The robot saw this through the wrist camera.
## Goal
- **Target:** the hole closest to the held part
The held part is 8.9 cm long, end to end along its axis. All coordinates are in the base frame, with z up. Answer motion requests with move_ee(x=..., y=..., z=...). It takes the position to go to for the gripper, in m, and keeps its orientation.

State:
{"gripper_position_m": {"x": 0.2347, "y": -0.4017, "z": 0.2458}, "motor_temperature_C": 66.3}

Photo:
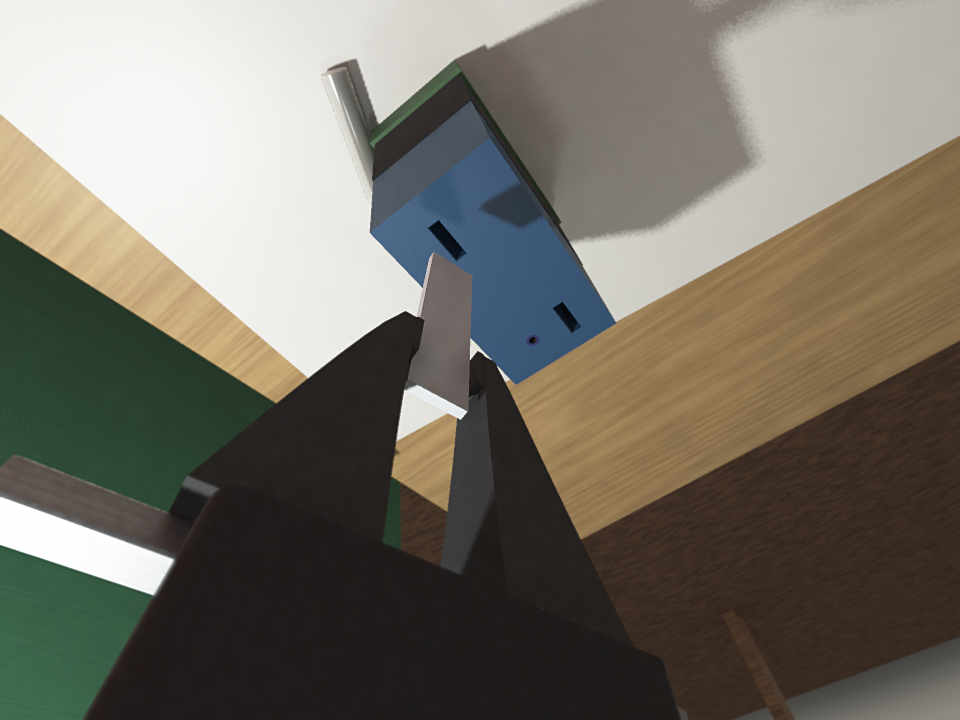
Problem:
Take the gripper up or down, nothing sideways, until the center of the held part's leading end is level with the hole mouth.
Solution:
move_ee(x=0.2347, y=-0.4017, z=0.2178)
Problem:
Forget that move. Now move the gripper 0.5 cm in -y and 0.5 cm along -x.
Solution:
move_ee(x=0.2297, y=-0.4067, z=0.2458)
